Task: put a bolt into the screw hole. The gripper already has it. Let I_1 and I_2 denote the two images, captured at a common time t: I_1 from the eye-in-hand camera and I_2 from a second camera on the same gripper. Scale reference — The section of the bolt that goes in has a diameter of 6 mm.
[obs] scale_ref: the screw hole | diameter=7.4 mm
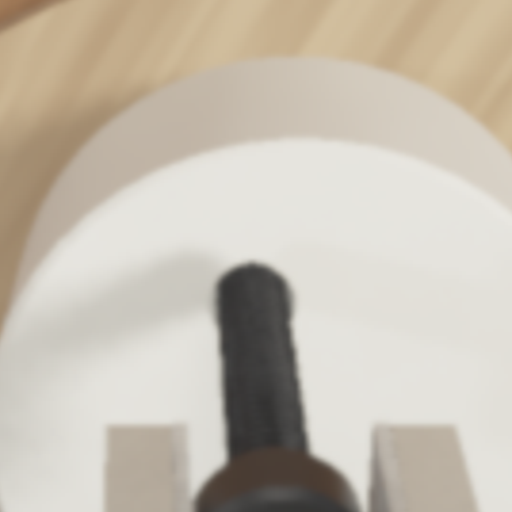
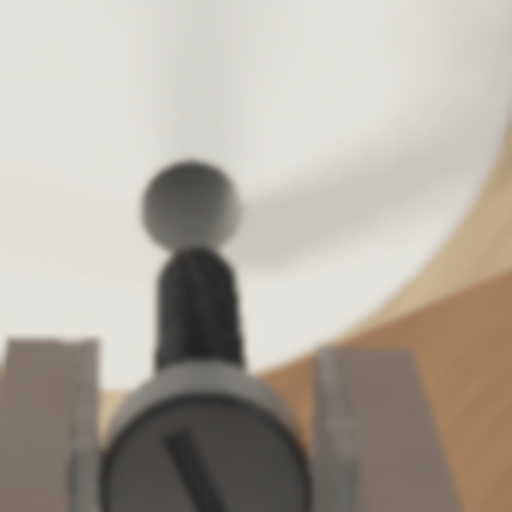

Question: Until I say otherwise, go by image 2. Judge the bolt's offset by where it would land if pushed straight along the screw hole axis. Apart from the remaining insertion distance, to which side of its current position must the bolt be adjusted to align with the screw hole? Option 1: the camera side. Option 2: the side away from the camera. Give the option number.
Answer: 1

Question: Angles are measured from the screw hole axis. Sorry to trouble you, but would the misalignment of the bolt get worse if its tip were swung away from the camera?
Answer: Yes

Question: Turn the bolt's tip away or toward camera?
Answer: toward
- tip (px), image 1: [251, 293]
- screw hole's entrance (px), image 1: [252, 305]
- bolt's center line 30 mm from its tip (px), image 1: [271, 484]
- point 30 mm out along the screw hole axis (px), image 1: [254, 461]
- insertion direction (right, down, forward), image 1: [0.04, -0.45, 0.89]
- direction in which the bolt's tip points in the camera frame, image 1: [0.00, -0.52, 0.86]
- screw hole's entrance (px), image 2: [190, 209]
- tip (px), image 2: [197, 287]
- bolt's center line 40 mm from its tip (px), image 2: [205, 494]
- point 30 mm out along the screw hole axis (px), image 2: [215, 369]
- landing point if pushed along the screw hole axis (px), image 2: [192, 256]
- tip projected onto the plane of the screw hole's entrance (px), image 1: [250, 265]
